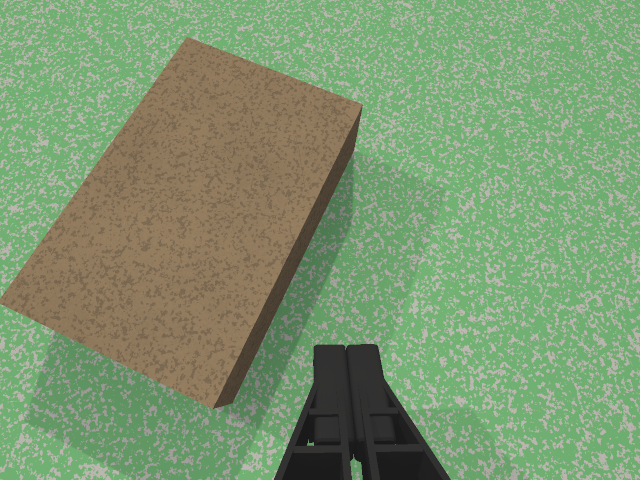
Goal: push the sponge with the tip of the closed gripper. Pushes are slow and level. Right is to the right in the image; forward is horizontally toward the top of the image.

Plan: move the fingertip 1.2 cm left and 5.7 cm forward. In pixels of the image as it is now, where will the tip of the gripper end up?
(303, 171)

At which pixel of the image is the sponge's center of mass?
(208, 212)

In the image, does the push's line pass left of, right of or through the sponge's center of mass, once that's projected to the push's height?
Right of it

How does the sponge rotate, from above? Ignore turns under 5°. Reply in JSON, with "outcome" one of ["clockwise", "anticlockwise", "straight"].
{"outcome": "anticlockwise"}
